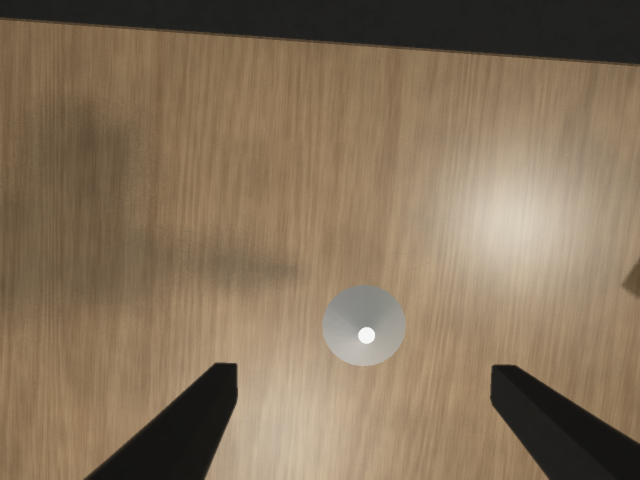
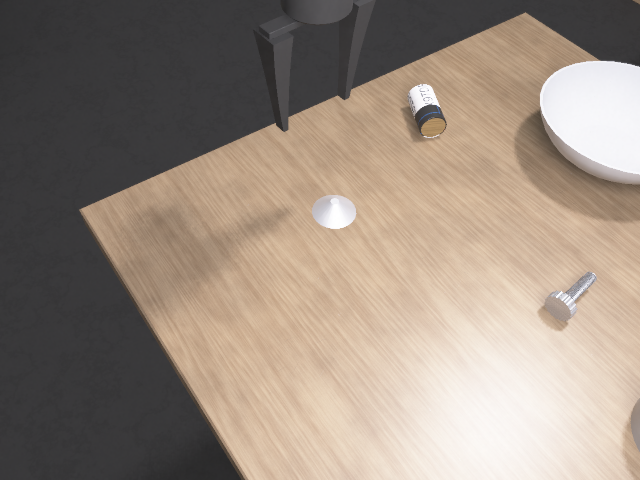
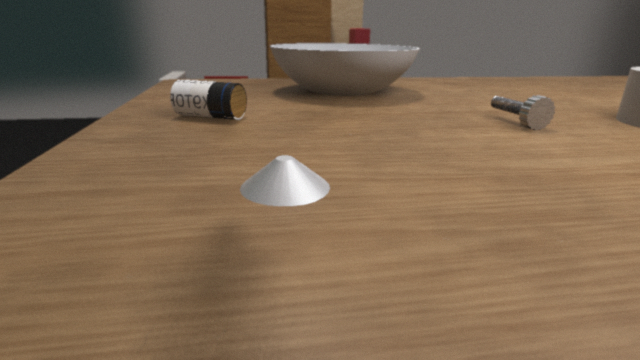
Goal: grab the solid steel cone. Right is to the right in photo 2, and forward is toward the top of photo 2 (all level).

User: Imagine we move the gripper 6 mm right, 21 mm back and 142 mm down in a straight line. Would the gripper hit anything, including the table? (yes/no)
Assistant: yes
